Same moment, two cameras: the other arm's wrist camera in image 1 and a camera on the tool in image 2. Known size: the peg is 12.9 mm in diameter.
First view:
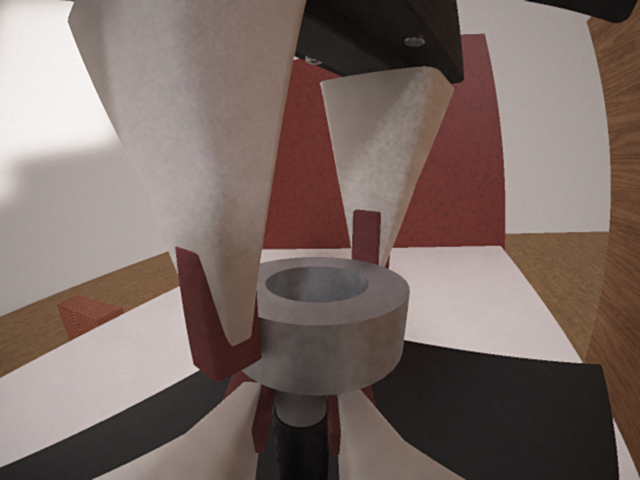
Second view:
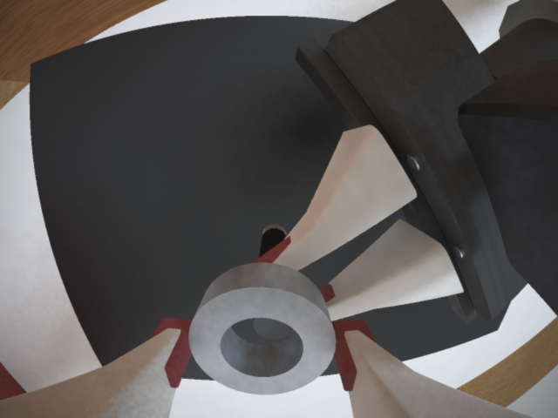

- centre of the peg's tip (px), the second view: (273, 324)
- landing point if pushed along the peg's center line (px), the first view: (316, 343)
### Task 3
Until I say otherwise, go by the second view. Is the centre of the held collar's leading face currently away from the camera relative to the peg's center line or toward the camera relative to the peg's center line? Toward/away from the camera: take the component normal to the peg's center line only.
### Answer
toward
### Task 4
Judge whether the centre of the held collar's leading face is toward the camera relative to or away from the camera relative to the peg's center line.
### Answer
toward
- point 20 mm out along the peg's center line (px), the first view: (297, 262)
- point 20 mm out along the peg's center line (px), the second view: (273, 368)
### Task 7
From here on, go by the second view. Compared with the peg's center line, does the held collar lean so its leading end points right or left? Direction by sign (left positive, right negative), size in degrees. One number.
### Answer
0
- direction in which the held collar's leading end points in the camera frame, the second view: [-0.01, -0.21, 0.98]
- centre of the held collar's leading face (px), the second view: (263, 319)
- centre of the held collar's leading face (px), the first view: (316, 340)
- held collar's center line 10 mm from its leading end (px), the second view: (262, 339)
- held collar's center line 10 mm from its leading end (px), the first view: (316, 301)
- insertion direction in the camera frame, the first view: [-0.01, 0.98, 0.22]
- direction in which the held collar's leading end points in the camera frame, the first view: [-0.01, 0.98, 0.22]
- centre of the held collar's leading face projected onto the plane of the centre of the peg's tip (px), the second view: (263, 317)
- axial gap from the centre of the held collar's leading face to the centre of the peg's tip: 1 mm
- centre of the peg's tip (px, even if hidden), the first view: (299, 345)
